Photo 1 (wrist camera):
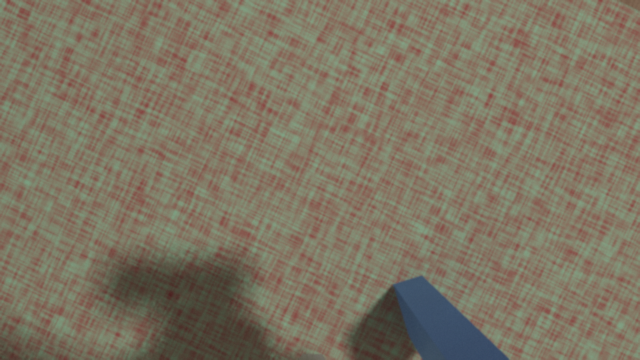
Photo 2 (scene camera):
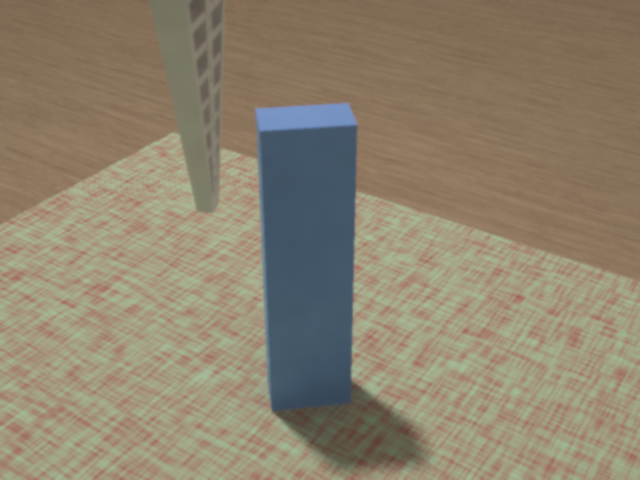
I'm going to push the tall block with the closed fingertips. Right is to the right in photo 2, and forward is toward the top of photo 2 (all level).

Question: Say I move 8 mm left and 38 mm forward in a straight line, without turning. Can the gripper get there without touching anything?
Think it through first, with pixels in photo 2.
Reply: Path of the gripper's tip: (208, 207) to (195, 148)
Height above the table: 125 mm to 125 mm
Nothing is in the way.
Answer: Yes.
